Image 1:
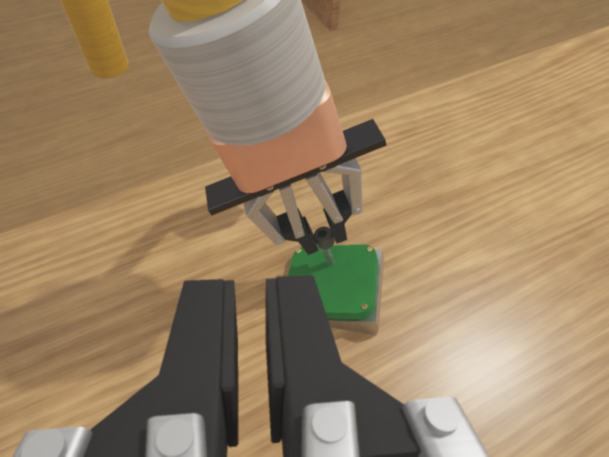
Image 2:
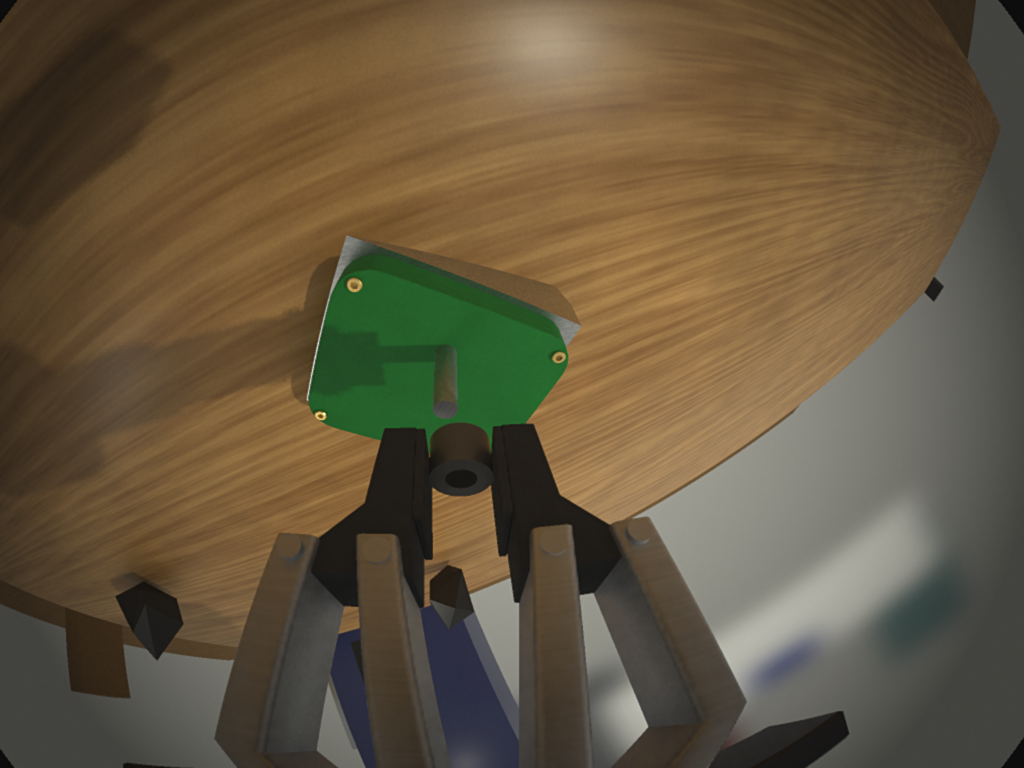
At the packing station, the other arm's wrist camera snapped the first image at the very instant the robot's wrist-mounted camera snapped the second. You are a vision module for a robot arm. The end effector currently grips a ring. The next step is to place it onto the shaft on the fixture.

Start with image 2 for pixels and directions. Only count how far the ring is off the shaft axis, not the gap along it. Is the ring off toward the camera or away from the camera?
away from the camera
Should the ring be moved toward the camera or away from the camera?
toward the camera
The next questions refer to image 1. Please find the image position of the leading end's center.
(326, 242)
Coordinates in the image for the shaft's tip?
(324, 247)
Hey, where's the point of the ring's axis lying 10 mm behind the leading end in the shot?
(322, 234)
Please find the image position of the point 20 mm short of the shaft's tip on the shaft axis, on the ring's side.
(317, 232)
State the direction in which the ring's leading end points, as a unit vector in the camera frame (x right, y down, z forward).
[0.29, 0.59, 0.75]
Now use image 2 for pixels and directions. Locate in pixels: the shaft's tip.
(445, 409)
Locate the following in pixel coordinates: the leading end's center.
(459, 441)
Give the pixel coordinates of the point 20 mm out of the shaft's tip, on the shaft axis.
(445, 478)
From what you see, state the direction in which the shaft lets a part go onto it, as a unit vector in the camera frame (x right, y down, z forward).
[-0.11, -0.66, 0.74]
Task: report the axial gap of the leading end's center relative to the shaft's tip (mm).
8.2 mm
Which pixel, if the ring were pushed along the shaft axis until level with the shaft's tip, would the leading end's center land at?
(458, 416)
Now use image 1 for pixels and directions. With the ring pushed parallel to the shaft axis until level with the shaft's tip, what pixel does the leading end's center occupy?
(328, 248)
